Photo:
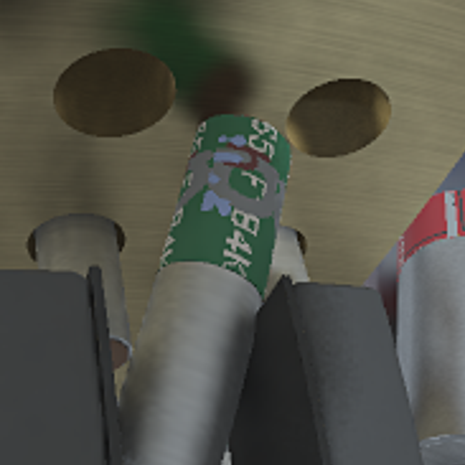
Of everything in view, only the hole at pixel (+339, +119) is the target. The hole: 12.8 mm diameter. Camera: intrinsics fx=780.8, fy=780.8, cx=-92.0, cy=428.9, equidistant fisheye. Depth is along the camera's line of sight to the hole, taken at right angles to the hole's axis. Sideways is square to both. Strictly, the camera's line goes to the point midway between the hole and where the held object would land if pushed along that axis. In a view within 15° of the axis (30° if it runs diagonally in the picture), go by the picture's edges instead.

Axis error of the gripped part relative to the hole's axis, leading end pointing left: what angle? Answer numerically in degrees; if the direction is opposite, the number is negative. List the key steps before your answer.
Leading end at [243, 145]
30 mm back along its center line: [178, 401]
If it were straight, that would be at [311, 406]
The difference has a component of 125.2 px left
At about 11.02 px/mm, that's 125.2 / 11.02 = 11.4 mm
Its tail end leans asin(11.4 / 30) = 22° that way, so its leading end points right
Final answer: -22
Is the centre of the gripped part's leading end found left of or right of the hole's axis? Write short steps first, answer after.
Leading end at [243, 145], hole at [339, 119]
Gap along the axis ≈ 3.9 mm
Pushed straight in, it lands at [235, 119]
Its miss has a component of 97.3 px left
Scale that way ≈ 8.72 px/mm
Offset = 97.3 / 8.72 = 11.2 mm
Final answer: Left
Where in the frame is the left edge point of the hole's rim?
[287, 136]
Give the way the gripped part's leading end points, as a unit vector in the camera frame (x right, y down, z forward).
[0.37, -0.90, 0.22]
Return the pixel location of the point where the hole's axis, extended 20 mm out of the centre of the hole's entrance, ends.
[395, 268]
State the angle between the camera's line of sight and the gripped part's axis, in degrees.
50 degrees
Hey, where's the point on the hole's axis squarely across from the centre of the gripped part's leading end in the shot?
[349, 145]
